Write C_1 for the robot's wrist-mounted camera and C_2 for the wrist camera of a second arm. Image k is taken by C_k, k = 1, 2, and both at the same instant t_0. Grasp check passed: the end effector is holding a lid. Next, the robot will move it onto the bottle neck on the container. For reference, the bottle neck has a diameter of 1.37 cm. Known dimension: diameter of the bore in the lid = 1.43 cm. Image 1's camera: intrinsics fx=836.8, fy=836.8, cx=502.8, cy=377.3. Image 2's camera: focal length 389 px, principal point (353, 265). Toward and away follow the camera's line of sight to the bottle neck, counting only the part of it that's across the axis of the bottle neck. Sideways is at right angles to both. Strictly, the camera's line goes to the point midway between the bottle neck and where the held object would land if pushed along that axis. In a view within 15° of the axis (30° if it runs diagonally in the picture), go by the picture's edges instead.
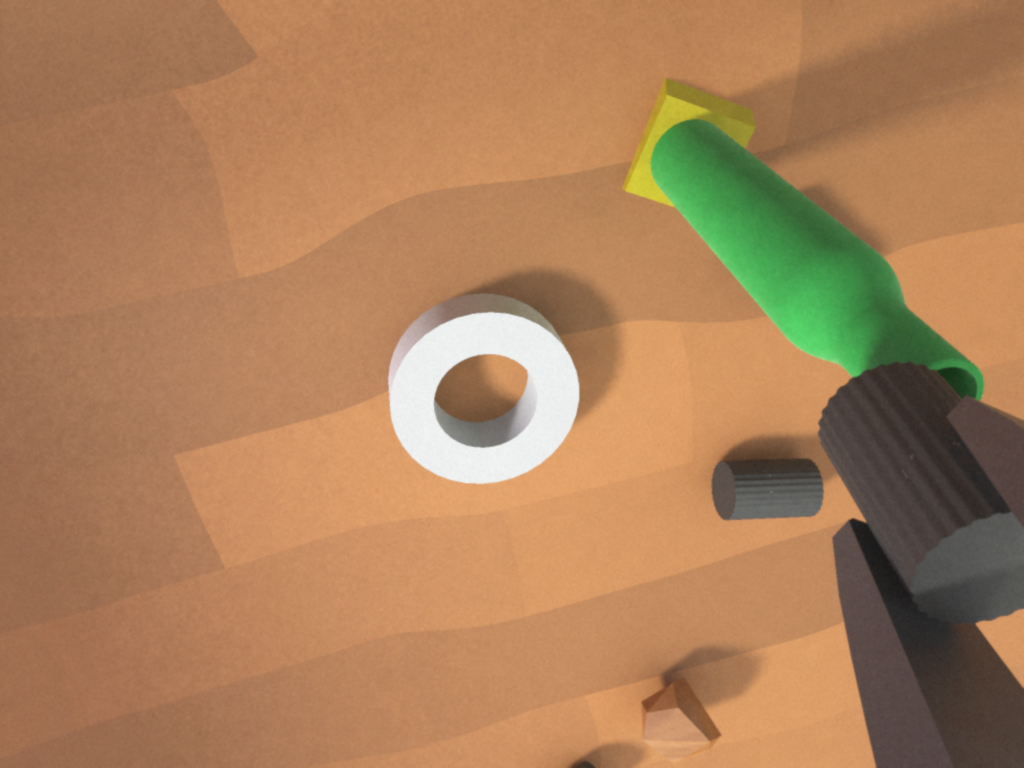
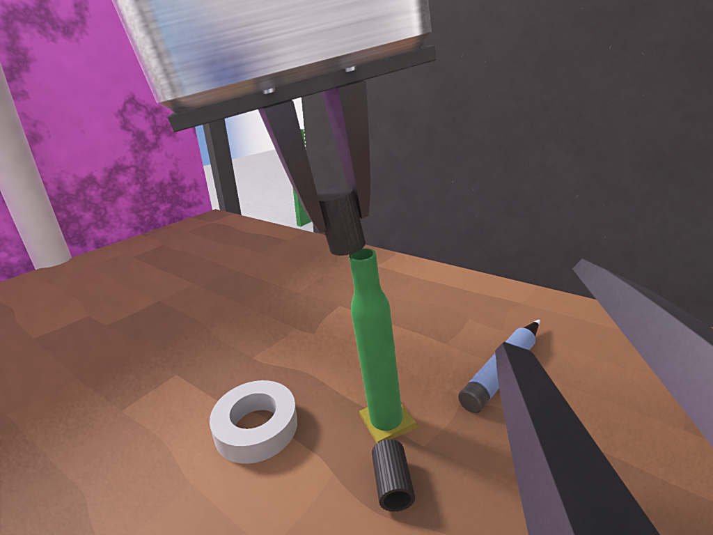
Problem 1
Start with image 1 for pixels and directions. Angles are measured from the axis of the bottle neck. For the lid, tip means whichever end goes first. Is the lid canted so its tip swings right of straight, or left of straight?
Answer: Right
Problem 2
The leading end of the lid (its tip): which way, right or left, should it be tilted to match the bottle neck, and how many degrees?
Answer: Left, 4.6°
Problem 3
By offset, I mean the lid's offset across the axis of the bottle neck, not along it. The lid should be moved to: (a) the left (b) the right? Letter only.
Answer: b
